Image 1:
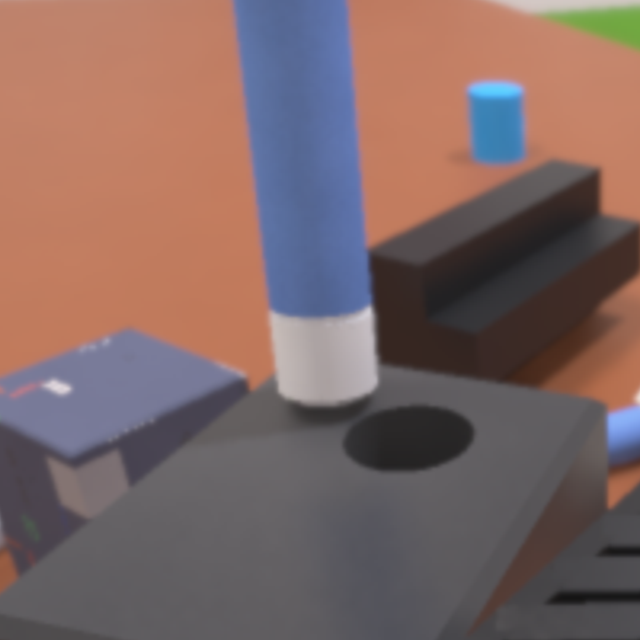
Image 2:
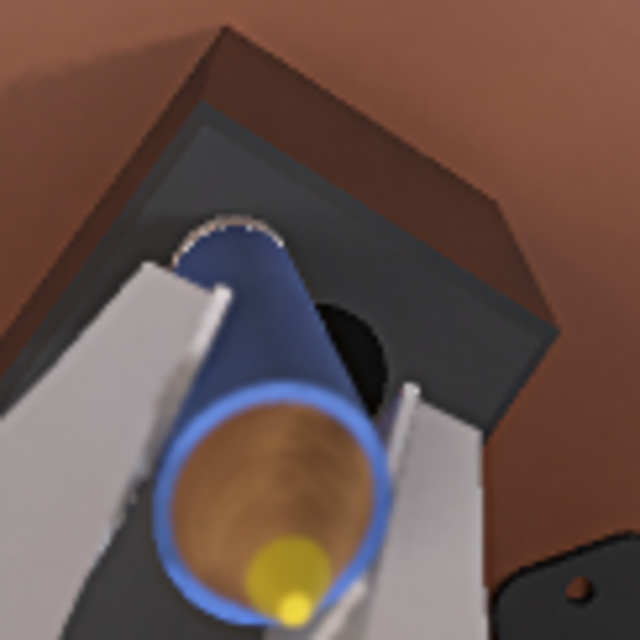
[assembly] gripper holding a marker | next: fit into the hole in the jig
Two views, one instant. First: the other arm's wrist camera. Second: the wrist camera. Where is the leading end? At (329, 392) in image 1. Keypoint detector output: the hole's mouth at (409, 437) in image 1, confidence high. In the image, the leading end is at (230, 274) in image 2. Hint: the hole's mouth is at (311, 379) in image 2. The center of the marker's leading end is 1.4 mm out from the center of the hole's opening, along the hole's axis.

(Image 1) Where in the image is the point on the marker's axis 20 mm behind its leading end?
(313, 227)
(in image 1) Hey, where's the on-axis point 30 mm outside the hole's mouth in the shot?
(380, 184)
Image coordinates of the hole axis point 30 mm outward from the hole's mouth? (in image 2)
(313, 489)
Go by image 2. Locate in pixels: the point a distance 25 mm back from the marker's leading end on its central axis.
(237, 310)
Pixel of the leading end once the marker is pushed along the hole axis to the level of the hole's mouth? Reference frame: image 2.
(231, 271)
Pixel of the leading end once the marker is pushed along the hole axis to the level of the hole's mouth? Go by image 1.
(330, 402)
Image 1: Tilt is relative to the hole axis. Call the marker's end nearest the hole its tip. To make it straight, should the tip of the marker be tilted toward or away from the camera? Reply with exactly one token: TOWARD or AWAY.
AWAY
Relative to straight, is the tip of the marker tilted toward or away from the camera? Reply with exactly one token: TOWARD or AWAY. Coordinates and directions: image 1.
TOWARD
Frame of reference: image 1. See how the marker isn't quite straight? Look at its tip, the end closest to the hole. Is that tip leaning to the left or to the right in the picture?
Left
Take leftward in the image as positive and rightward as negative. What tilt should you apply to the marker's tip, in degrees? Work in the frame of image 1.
-3°
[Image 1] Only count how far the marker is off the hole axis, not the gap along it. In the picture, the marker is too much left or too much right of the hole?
Too much left
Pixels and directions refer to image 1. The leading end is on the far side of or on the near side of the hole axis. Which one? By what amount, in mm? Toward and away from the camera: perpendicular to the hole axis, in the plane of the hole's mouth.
far side, 11 mm
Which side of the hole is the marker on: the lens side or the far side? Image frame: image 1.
the far side
